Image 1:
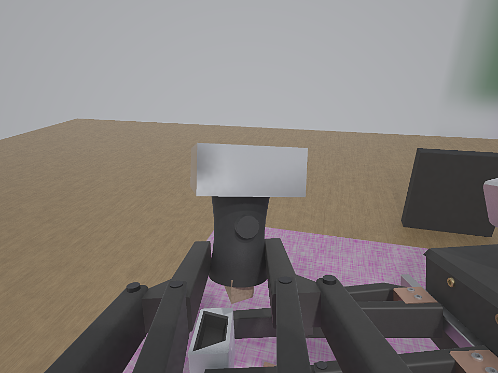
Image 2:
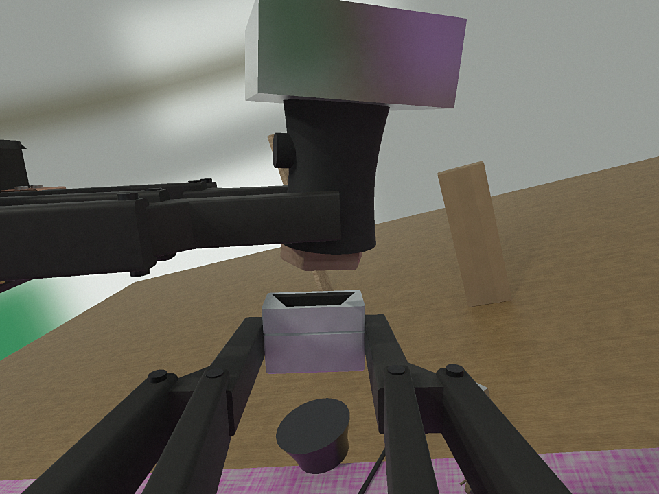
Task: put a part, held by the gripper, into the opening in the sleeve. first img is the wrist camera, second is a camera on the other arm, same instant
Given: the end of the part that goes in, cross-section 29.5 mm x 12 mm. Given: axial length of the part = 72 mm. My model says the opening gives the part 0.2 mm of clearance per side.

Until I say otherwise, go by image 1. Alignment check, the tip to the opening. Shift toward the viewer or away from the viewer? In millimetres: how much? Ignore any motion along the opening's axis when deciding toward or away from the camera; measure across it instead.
3.7 mm toward
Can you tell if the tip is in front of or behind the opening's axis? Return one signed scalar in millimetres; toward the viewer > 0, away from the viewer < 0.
-3.7
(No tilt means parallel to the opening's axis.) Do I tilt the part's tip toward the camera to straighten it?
No.
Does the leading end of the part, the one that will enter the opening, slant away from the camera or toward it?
toward
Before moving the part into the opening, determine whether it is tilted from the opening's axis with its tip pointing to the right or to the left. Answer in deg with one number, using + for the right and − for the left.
-5
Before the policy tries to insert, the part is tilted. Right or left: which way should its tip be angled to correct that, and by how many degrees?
Right, 5 degrees
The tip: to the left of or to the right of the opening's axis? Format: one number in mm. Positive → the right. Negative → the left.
+13.5
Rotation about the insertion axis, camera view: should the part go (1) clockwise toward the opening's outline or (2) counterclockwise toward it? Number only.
1
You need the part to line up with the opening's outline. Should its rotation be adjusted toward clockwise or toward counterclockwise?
It should be adjusted toward clockwise.
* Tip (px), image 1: [237, 290]
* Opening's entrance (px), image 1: [212, 328]
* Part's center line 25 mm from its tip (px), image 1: [239, 242]
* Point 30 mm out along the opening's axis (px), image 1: [208, 272]
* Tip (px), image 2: [326, 264]
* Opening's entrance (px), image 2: [313, 299]
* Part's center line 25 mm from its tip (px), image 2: [331, 190]
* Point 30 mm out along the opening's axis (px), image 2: [310, 220]
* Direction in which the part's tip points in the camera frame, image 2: [-0.06, 0.95, 0.29]
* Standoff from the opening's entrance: 16.9 mm
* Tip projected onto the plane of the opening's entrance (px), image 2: [327, 311]
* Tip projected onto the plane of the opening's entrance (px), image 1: [239, 321]
